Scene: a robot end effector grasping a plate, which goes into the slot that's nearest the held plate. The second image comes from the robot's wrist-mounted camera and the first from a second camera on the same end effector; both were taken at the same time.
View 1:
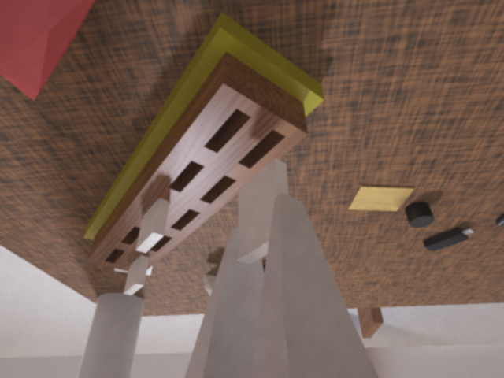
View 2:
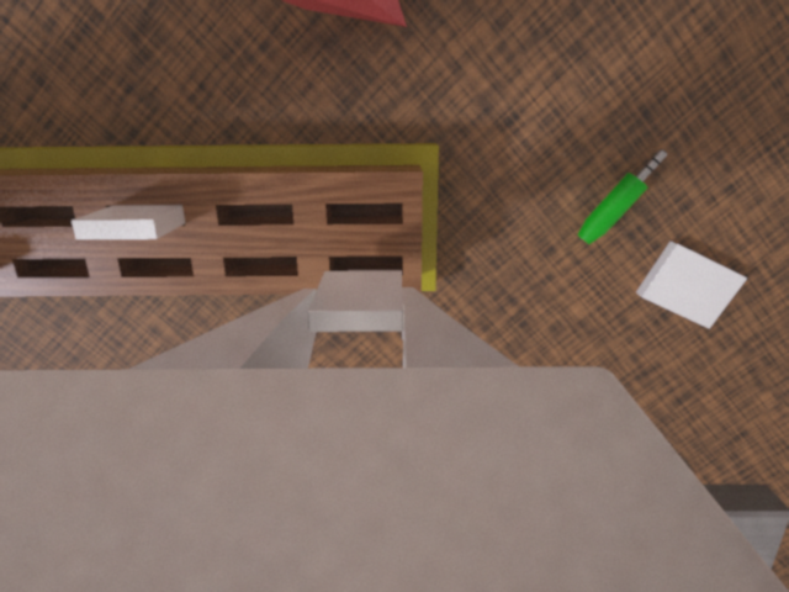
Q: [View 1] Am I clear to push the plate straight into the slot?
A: Yes. It's lined up and straight, so slide it straight in.
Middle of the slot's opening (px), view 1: (260, 150)
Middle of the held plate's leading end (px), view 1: (261, 176)
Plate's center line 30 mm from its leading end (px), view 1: (263, 237)
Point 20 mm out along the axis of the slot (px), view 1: (261, 184)
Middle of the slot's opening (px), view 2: (366, 265)
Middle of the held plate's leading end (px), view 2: (363, 279)
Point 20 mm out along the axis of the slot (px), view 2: (362, 283)
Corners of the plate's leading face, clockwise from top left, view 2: (324, 271), (401, 270), (401, 287), (326, 288)
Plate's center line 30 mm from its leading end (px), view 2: (357, 313)
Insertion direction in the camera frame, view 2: [0.00, -0.37, 0.93]
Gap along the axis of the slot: 16 mm
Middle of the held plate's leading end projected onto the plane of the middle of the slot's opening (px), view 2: (366, 265)
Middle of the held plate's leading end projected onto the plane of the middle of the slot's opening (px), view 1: (260, 150)
